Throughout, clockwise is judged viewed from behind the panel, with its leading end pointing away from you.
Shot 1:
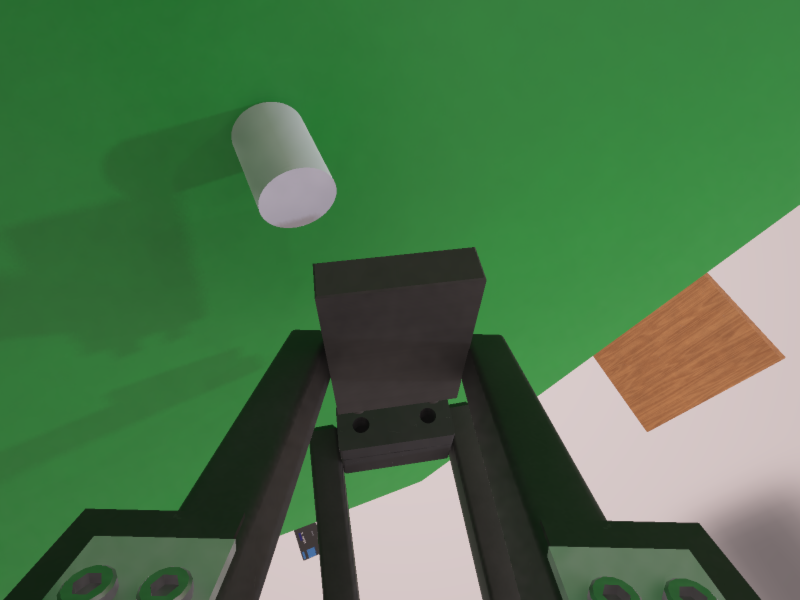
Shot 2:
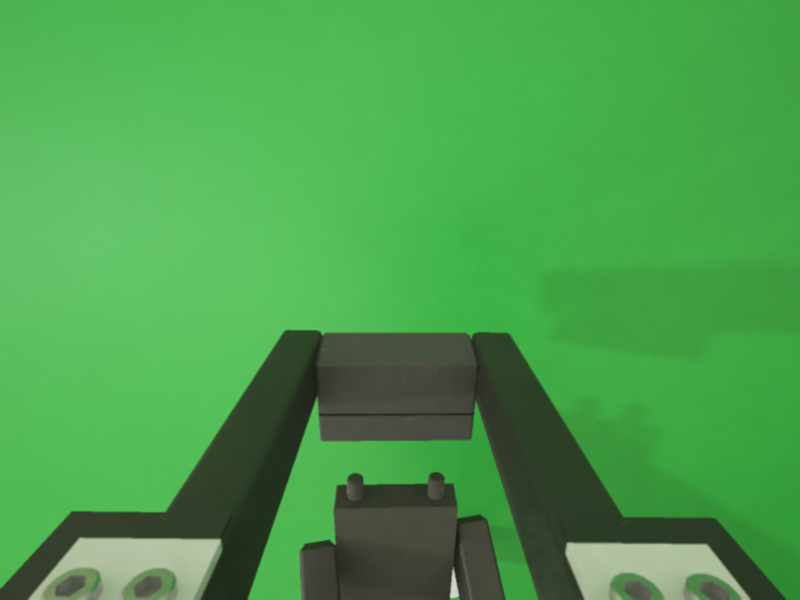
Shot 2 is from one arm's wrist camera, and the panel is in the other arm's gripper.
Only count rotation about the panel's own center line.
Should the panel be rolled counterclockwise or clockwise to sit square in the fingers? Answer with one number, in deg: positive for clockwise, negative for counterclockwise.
+10
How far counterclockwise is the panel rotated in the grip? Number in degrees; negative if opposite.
+10
